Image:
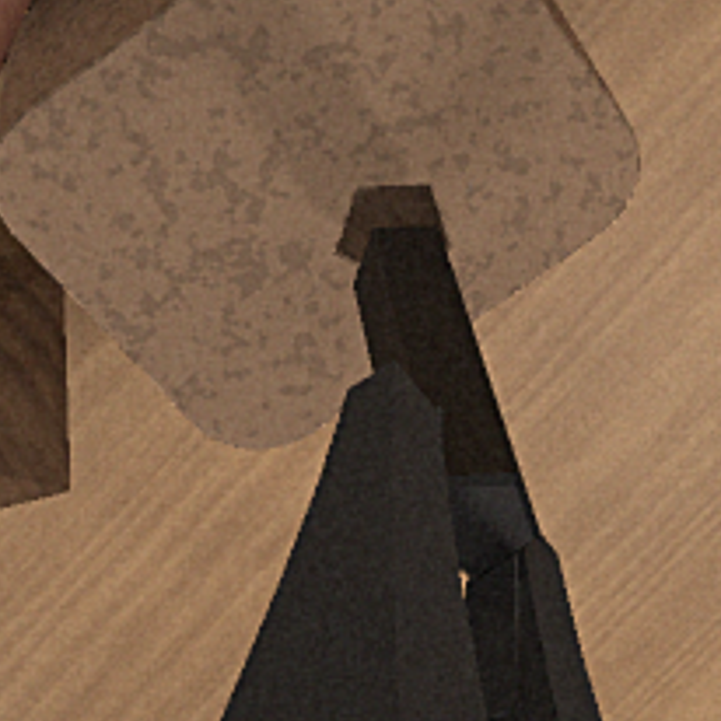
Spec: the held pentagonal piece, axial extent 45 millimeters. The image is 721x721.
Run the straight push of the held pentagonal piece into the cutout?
Yes. It's lined up and straight, so push it straight in.

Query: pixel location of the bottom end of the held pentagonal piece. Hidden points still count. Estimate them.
(404, 263)

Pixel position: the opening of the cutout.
(393, 231)

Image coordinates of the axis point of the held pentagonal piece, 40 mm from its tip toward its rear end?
(469, 494)

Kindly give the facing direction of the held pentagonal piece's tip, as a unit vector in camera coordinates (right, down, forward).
[-0.16, -0.40, 0.90]

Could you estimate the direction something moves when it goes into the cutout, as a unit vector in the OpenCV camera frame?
[-0.16, -0.40, 0.90]

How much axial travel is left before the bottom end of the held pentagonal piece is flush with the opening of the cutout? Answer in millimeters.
7 mm

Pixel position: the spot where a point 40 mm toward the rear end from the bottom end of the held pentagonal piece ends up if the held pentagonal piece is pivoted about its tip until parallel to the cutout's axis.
(470, 494)

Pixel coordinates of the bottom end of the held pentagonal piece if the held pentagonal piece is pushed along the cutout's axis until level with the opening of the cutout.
(395, 231)
